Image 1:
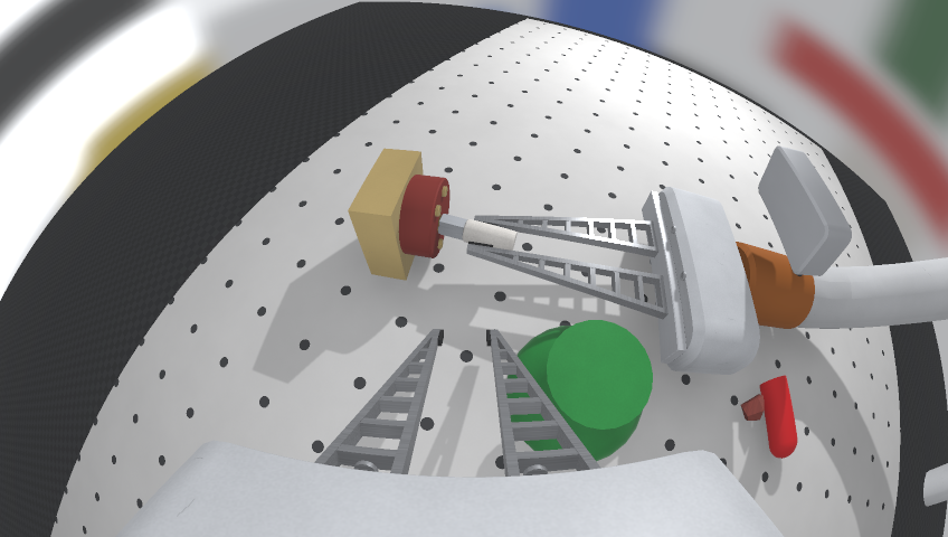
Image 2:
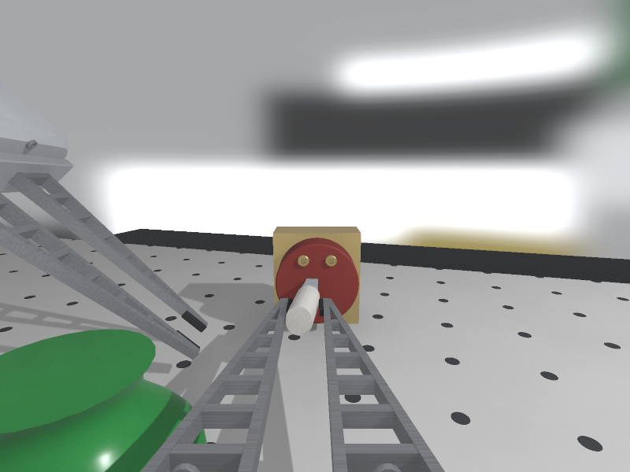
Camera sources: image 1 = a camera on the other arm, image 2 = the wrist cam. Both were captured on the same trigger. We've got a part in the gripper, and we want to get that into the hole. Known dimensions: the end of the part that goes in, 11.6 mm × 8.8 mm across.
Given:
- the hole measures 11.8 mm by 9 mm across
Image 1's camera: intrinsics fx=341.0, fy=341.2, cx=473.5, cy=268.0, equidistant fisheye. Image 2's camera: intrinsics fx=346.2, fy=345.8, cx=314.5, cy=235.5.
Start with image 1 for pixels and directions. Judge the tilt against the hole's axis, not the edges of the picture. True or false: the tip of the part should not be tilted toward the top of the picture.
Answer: True
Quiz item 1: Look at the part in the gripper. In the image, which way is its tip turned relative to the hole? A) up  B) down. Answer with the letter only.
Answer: A
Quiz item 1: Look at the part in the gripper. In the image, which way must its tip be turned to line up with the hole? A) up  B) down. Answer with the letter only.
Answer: B
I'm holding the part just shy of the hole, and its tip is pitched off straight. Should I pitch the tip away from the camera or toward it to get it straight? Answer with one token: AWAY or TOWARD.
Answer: TOWARD
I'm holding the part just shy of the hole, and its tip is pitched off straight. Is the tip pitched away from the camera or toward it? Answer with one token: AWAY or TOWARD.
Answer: AWAY
